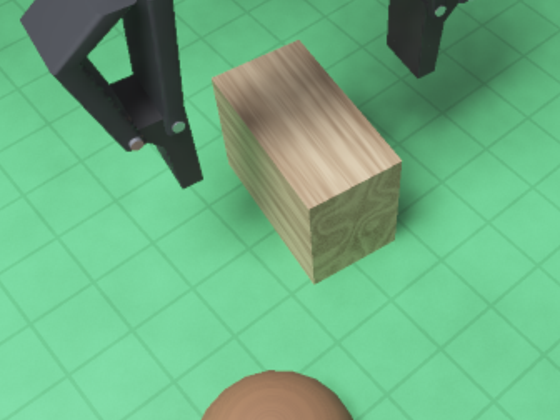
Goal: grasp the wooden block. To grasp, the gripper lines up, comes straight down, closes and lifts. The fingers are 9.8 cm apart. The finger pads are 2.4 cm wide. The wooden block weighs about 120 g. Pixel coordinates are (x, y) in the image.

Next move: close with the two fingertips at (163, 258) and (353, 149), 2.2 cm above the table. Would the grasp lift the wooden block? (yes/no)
yes
